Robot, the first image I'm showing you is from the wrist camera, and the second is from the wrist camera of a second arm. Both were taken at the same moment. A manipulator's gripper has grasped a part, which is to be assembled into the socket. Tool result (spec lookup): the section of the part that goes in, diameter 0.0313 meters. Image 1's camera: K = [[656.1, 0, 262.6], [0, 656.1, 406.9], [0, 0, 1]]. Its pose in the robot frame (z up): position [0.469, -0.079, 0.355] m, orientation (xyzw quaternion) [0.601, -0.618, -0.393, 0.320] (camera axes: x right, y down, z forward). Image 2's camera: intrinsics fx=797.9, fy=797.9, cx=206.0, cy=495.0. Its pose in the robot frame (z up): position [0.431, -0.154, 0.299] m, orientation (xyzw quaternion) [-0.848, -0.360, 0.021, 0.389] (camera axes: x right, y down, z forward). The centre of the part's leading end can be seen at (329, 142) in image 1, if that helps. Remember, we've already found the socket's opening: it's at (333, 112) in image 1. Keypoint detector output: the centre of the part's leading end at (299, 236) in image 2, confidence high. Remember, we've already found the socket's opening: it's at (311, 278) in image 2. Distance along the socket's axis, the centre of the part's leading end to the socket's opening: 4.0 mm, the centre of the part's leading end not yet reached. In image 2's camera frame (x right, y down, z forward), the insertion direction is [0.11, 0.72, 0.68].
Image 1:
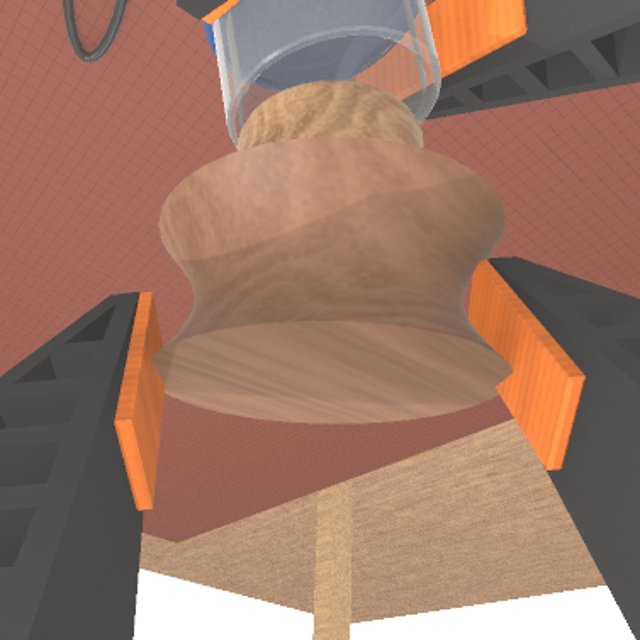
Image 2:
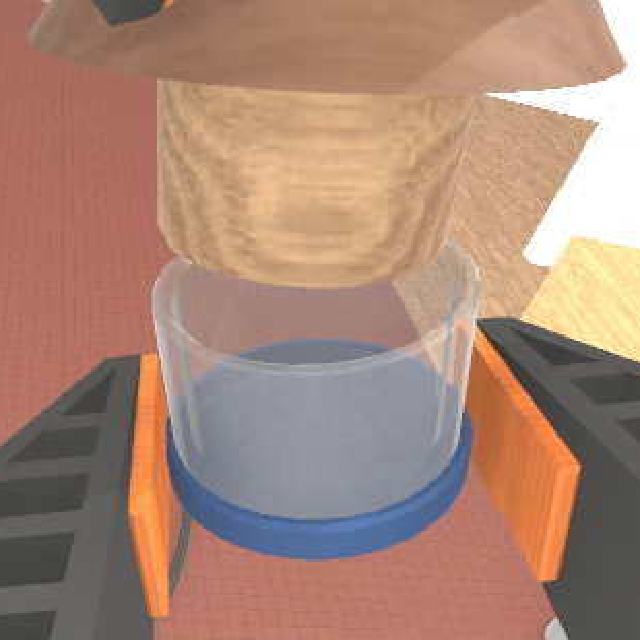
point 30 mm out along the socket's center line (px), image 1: (363, 275)
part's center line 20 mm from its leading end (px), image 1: (327, 249)
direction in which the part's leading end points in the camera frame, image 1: [0.04, -0.97, 0.24]
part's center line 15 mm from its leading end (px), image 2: (314, 85)
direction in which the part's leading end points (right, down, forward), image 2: [-0.03, 0.80, 0.59]
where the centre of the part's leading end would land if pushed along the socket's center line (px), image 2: (300, 269)
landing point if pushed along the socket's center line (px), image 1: (325, 122)
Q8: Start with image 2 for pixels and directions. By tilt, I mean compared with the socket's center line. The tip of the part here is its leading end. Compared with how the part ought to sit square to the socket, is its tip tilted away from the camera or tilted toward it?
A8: Toward it
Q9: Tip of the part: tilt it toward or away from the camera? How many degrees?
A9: Away, 8°
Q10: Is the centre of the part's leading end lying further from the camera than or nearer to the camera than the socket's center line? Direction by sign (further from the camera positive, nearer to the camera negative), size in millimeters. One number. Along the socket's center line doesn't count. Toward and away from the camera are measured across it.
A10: +2
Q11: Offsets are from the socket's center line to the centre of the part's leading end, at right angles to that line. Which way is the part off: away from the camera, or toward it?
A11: away
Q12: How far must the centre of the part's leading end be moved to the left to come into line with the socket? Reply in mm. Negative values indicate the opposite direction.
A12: -1
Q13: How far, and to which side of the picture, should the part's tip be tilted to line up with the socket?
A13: 7° to the right
